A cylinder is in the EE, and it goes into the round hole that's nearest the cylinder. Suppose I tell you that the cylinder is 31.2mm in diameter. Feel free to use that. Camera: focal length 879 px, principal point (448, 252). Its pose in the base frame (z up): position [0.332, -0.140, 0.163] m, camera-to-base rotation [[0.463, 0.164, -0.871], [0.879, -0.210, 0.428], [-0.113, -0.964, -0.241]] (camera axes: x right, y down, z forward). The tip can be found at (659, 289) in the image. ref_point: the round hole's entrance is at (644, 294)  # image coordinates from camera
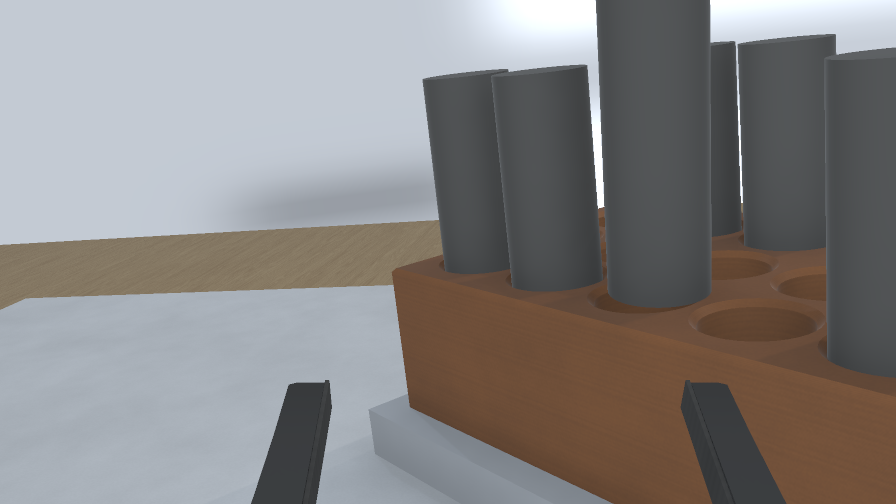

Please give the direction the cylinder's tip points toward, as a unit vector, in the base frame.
[-0.05, 0.00, -1.00]
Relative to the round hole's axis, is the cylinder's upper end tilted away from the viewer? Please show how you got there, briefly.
If it were straight, the cylinder would be seen about 73° from end-on
It's seen about 70° from end-on
Its upper end leans 73 - 70 = 3° toward the viewer, so its tip points away from the viewer
Answer: no
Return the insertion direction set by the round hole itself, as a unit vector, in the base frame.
[0.00, 0.00, -1.00]
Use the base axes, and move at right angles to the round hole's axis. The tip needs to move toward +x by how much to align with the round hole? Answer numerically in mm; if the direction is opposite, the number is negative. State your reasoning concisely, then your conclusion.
Move to the right ≈ -4.4 mm, along [0.64, 0.77, 0.00]
Move away from the viewer ≈ -1.6 mm, along [-0.77, 0.64, 0.00]
x: -4.4 × 0.64 + -1.6 × -0.77 = -1.6 mm
Answer: -1.6
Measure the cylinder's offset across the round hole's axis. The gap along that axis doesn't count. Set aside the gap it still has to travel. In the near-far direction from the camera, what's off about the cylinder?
It's too far from the camera.
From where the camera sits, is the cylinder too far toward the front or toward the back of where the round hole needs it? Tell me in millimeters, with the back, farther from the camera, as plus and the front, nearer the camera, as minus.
+1.6 mm
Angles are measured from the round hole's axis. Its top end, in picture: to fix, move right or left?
left
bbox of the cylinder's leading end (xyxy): [608, 273, 711, 307]
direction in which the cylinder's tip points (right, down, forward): [0.09, 0.95, 0.29]
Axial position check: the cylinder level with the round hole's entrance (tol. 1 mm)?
yes
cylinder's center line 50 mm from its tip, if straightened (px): (649, 127)
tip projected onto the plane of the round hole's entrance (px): (659, 292)
